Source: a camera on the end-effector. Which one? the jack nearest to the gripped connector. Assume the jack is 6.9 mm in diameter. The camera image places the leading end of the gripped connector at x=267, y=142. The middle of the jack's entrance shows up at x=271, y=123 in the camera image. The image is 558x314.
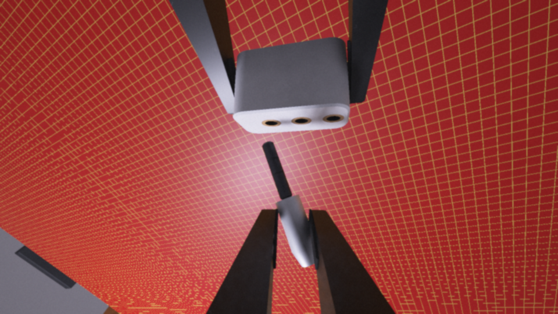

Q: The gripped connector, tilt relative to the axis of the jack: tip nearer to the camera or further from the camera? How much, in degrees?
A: further, 1 degree

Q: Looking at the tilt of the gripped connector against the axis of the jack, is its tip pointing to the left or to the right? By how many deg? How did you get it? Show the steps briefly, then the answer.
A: Tip at x=267, y=142
50 mm back along its center line: x=301, y=239
If it were straight, that would be at x=264, y=246
The difference has a component of 37.2 px to the right
At about 2.14 px/mm, that's 37.2 / 2.14 = 17.4 mm
Its back end leans asin(17.4 / 50) = 20° that way, so its tip points to the left
So: left, 20 degrees

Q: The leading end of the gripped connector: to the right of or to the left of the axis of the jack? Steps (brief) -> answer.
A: Tip at x=267, y=142, jack at x=271, y=123
Gap along the axis ≈ 10.8 mm
Pushed straight in, it lands at x=267, y=123
Its miss has a component of 3.7 px to the left
Scale that way ≈ 1.91 px/mm
Offset = 3.7 / 1.91 = 1.9 mm
So: left
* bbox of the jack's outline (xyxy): [264, 120, 277, 125]
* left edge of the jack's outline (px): x=264, y=123
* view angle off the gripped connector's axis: 73 degrees
